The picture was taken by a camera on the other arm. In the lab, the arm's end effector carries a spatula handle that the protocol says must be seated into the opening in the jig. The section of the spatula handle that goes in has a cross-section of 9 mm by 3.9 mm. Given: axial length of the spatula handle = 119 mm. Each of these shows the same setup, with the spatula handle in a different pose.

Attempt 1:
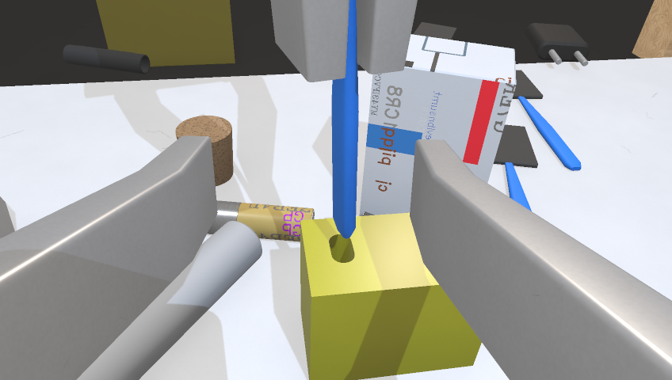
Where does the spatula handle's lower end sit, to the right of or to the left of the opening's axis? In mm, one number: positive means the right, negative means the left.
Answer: +0.3
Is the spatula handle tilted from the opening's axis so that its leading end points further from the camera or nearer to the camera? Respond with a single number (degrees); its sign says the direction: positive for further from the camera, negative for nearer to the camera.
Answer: 0
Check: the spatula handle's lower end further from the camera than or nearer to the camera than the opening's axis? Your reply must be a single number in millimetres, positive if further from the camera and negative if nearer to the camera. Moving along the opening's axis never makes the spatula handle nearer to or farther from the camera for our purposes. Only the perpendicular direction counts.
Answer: -1.4
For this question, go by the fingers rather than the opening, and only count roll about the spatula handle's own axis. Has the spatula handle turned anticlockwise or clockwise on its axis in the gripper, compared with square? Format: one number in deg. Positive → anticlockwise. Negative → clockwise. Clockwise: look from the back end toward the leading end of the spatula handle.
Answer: +6
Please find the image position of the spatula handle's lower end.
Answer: [343, 232]
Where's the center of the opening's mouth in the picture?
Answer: [341, 248]

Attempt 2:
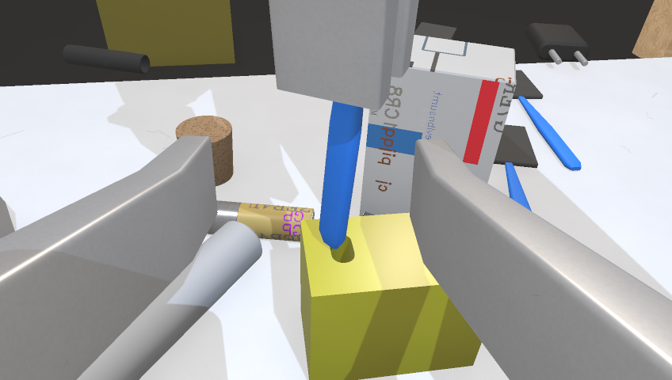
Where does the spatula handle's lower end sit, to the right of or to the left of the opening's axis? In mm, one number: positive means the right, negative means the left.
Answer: -3.2
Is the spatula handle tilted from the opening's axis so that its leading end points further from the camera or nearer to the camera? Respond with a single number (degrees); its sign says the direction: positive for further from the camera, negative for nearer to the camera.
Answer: 0
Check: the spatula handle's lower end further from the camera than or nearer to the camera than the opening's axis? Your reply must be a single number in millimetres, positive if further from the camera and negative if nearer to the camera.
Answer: -0.2
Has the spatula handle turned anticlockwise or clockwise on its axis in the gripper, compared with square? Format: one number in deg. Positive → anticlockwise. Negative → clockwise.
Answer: -21
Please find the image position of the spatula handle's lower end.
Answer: [330, 243]
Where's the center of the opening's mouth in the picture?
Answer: [341, 248]

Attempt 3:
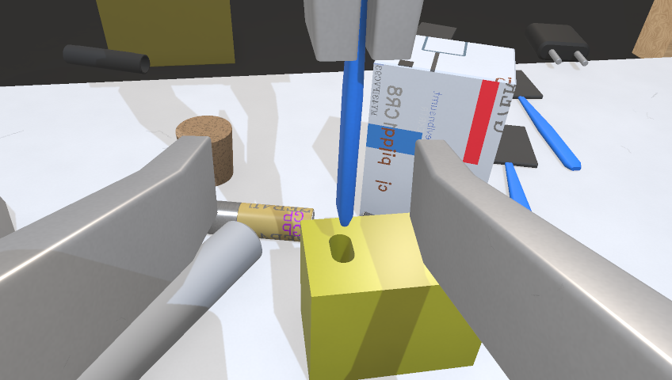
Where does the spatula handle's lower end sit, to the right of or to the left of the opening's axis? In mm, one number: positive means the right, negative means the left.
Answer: 0.0
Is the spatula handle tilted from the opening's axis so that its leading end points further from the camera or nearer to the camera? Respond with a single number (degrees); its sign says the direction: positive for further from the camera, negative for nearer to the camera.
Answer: 0
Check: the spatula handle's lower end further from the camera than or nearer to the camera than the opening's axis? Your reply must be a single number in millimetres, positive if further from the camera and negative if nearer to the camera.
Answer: 0.0
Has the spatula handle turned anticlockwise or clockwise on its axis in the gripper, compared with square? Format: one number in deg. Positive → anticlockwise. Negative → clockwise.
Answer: 0
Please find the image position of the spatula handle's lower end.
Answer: [343, 220]
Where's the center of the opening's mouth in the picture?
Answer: [341, 248]

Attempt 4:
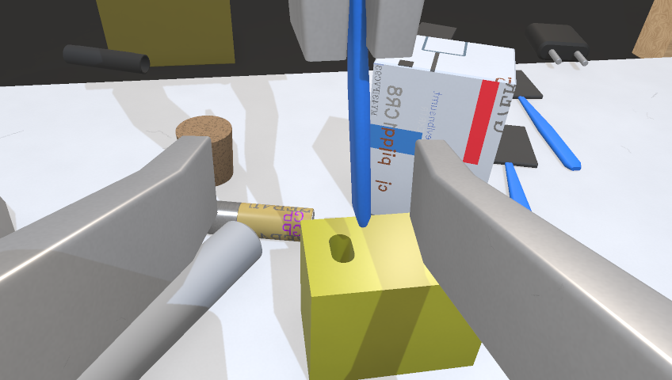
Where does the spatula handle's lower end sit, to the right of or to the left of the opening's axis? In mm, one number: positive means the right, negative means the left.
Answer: +5.0
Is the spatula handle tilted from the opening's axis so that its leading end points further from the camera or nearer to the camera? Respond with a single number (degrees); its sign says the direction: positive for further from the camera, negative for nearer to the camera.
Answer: 0
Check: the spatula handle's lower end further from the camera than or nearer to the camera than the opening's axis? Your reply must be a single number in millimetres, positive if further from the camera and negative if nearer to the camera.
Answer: -0.6
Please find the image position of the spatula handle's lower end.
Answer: [361, 221]
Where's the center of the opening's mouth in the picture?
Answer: [341, 248]
